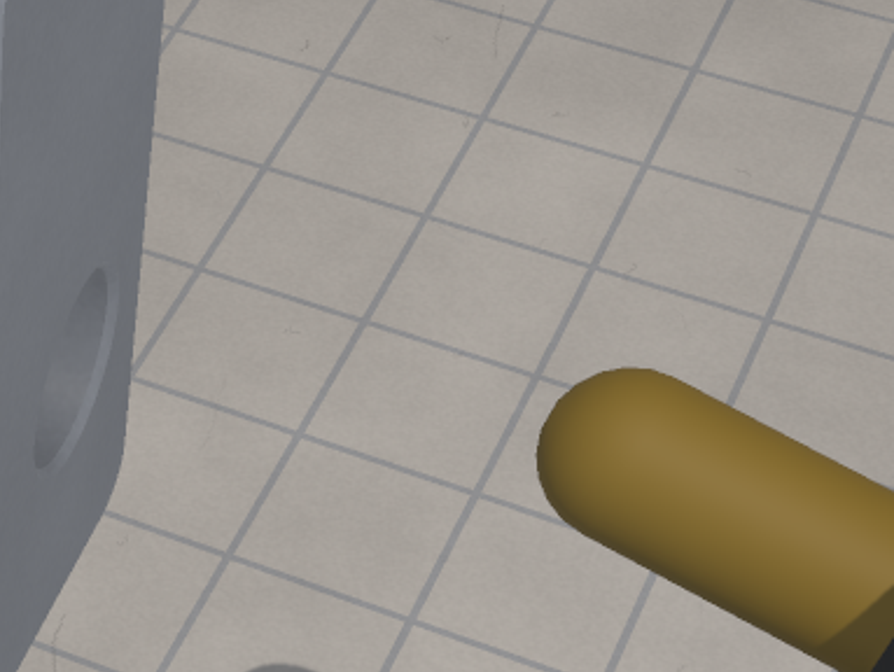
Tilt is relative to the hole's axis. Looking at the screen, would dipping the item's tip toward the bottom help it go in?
Yes

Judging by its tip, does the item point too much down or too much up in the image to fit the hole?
up

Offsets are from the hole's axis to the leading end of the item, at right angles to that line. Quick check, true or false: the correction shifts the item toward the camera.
True

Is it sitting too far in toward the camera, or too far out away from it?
Too far out away from it

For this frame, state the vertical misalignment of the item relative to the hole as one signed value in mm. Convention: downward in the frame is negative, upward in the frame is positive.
+7.8 mm

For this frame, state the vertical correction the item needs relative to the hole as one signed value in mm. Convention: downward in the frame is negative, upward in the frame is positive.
-7.8 mm

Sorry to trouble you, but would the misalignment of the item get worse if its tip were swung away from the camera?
No

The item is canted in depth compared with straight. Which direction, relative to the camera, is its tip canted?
Toward the camera

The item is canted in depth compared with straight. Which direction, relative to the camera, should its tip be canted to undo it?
Away from the camera
